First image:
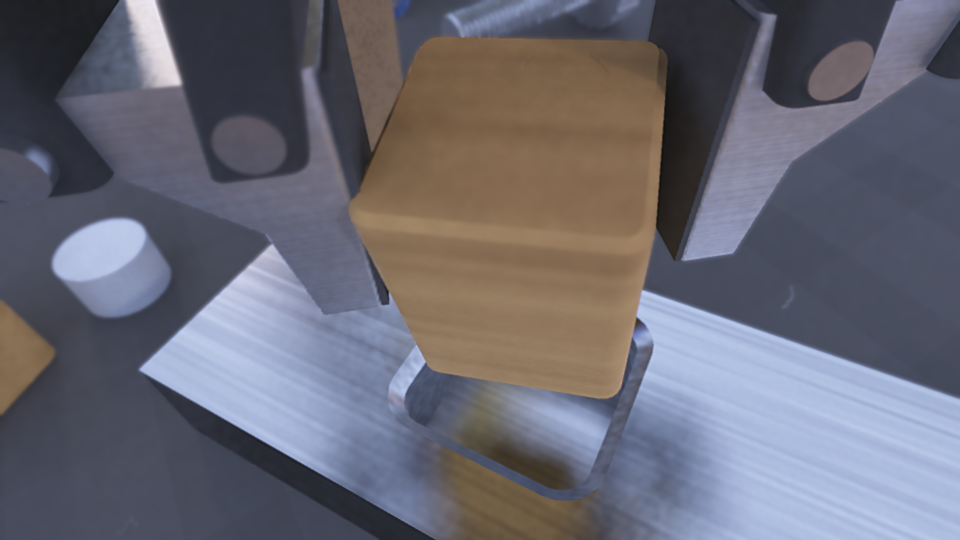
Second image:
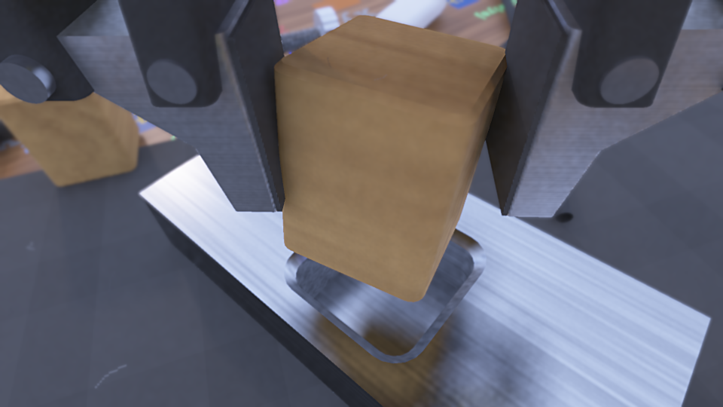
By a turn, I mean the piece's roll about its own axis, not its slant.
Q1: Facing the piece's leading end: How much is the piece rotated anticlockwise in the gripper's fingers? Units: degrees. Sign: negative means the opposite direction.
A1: 22
